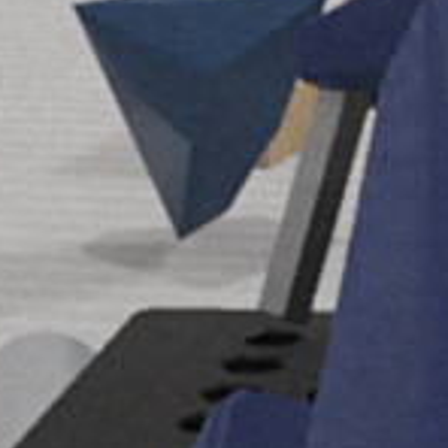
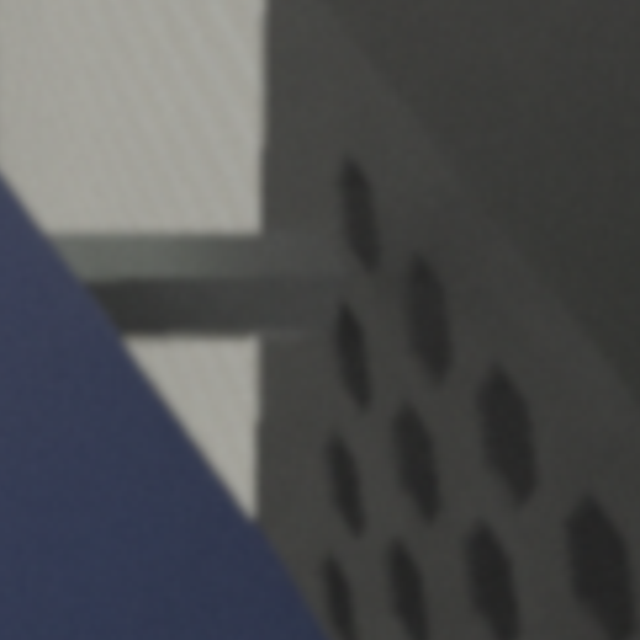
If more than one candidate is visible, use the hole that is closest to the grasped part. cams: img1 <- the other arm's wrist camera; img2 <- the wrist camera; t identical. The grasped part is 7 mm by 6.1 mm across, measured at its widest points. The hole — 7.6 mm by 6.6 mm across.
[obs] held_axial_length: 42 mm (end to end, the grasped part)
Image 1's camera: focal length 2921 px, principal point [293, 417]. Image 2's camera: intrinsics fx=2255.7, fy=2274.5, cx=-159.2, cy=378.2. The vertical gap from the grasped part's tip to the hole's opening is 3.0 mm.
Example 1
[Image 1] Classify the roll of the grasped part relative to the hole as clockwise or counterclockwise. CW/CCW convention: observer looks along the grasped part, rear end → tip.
Clockwise

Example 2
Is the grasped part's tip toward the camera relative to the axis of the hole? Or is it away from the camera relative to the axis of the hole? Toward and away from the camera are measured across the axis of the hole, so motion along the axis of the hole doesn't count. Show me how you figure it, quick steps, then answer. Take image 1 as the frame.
Image 1: tip at [281, 319], hole at [274, 336]
Image 2: tip at [315, 284], hole at [356, 219]
Let g be the gap along the axis, d the offset away from image 1's camera, and s the offset to the right in image 1
s ≈ 0.9 mm
In image 1 it looks 1.9 mm out along the axis: 0.96 g + 0.28 d = 1.9
In image 2 it looks 3.5 mm across the axis (down is positive): -0.93 d + 0.36 s = 3.5
Solving: g = 3.0 mm, d = -3.4 mm
Answer: Toward

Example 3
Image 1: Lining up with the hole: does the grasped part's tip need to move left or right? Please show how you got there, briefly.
Tip at [281, 319], hole at [274, 336]
Gap along the axis ≈ 3.0 mm
Pushed straight in, it lands at [282, 345]
Its miss has a component of 7.9 px right
Scale that way ≈ 8.83 px/mm
Offset = 7.9 / 8.83 = 0.9 mm
Answer: Left

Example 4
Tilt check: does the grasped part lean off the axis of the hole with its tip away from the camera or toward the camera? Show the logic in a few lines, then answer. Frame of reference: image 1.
If it were straight, the grasped part would be seen about 74° from end-on
It's seen about 89° from end-on
Its rear end leans 89 - 74 = 15° away from the camera, so its tip points toward the camera
Answer: Toward

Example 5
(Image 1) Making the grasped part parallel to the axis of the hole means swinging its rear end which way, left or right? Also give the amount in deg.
Left, 18°

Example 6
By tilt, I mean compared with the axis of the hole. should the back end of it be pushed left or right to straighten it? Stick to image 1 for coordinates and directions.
left
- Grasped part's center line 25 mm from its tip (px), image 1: [342, 104]
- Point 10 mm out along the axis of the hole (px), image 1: [270, 251]
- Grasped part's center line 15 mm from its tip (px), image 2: [111, 288]
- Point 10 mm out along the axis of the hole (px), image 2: [198, 245]
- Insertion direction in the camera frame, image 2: [0.98, -0.16, 0.08]
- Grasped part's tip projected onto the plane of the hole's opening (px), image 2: [363, 276]

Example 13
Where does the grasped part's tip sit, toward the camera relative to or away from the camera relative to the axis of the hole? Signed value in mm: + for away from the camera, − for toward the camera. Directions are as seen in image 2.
0.4
